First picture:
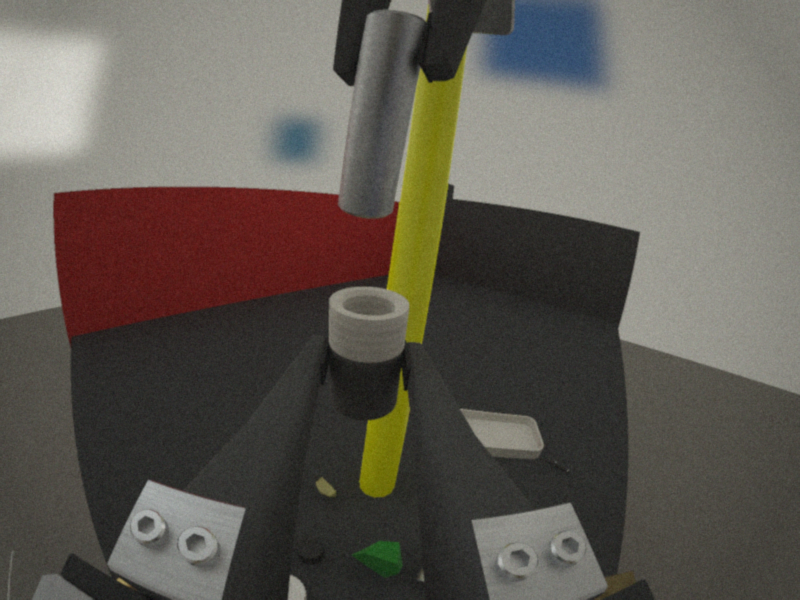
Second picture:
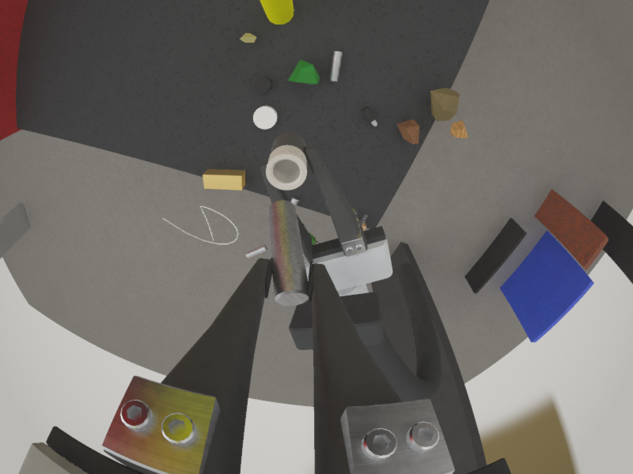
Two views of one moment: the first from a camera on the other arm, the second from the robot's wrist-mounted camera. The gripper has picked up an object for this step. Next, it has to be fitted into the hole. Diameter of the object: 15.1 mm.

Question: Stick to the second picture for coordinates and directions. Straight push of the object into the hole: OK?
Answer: No. Swing the object's tail end 9° to the left and 8° nearer to the camera, pivoting on its tip. Move the object 6 mm nearer to the camera. Then slide it straight in.
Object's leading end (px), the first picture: [365, 209]
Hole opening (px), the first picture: [369, 301]
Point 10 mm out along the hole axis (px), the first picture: [371, 271]
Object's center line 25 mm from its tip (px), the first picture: [379, 119]
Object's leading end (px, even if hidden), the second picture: [281, 209]
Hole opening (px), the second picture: [286, 172]
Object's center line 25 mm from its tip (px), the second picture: [286, 246]
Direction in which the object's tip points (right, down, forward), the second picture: [-0.17, -0.77, 0.61]
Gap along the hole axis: 30 mm
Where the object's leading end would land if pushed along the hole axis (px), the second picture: [284, 181]
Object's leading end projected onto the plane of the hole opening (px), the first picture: [358, 307]
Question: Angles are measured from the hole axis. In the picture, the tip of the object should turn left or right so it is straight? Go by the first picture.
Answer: right
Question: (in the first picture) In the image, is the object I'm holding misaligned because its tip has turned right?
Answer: No
